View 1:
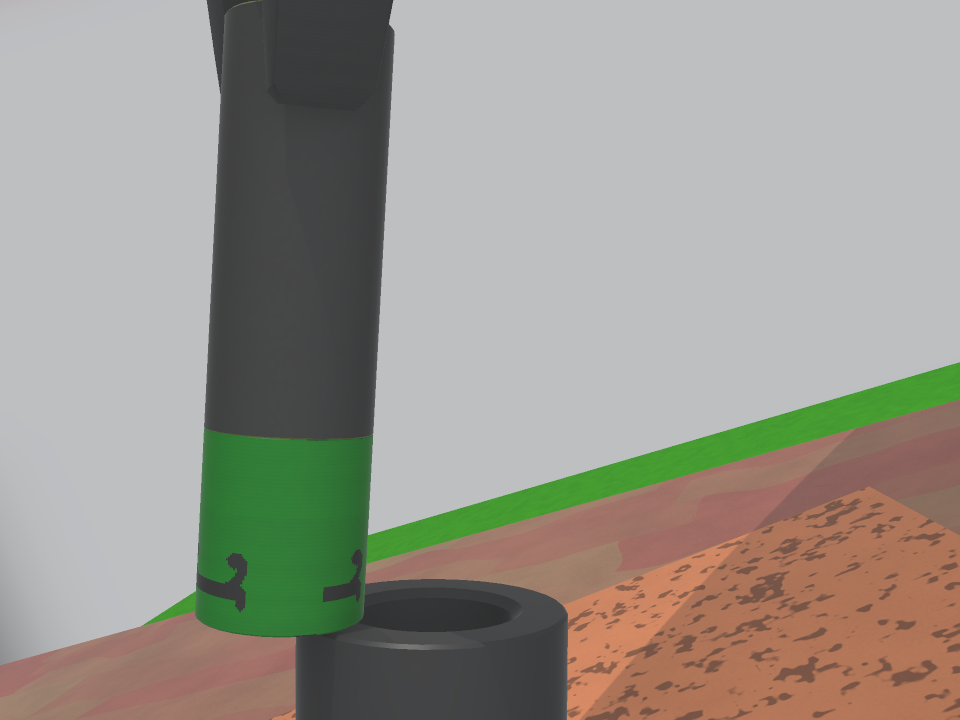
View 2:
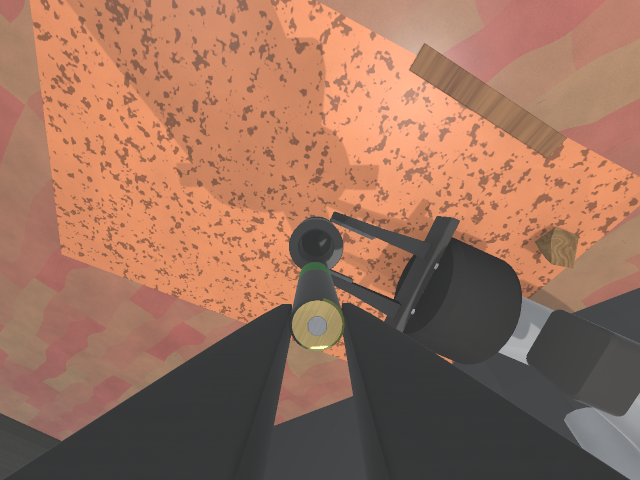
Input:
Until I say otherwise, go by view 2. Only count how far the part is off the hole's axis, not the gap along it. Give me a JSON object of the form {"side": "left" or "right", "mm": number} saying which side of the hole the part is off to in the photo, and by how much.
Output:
{"side": "left", "mm": 0.7}
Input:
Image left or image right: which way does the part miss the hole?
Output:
Image left
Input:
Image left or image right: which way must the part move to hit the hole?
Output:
Image right
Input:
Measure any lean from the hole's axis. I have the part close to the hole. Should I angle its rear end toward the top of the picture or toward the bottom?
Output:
Bottom
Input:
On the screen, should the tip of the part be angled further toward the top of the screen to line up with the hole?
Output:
Yes
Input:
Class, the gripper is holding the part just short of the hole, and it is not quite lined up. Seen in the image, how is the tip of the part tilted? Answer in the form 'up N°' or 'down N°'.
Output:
down 2°
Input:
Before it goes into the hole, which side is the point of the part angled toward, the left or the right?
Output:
It's angled toward the left.
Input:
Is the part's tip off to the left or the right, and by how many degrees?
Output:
The left, 2°
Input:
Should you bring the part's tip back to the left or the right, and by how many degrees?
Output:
The right, 2°
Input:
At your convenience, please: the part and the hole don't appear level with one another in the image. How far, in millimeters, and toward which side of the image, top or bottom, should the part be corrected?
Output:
Toward the top, 17.7 mm
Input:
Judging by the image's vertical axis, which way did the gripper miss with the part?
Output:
Down
